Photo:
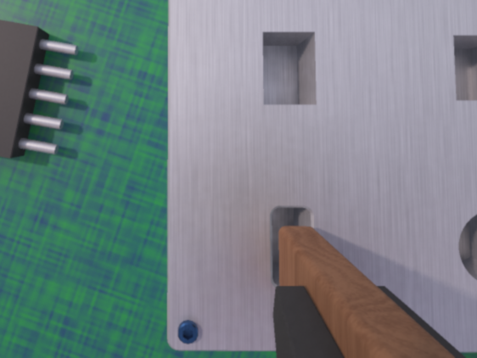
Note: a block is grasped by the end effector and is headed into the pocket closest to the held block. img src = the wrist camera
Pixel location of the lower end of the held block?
(297, 264)
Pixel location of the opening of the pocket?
(292, 247)
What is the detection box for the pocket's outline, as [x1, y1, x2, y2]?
[272, 207, 312, 287]
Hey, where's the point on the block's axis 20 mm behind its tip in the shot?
(324, 303)
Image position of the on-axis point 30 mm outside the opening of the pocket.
(337, 302)
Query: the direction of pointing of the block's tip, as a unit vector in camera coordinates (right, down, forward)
[0.03, 0.05, 1.00]
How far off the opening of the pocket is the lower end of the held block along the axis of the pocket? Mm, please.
3 mm
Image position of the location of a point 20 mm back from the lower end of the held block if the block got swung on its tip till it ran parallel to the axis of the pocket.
(325, 302)
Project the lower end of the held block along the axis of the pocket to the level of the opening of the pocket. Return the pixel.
(293, 259)
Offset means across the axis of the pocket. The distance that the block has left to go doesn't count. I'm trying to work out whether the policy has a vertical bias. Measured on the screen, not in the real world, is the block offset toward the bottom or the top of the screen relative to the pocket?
Bottom
